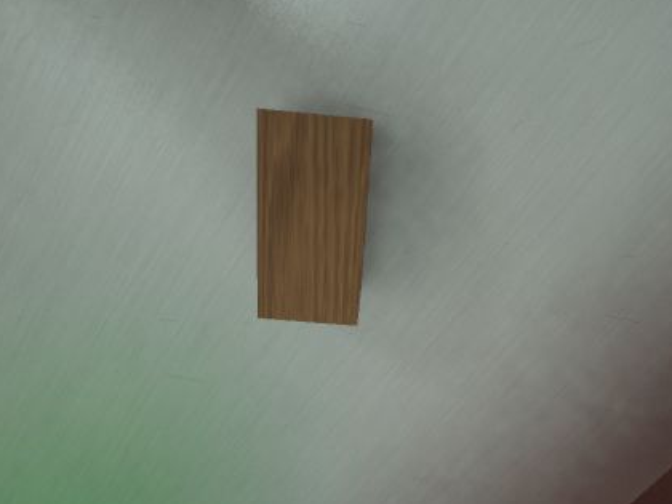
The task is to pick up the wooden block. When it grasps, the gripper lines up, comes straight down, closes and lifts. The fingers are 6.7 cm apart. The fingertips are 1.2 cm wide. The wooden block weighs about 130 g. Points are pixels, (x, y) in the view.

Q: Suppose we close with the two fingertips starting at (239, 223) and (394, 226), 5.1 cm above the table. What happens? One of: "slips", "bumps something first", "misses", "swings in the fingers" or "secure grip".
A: secure grip
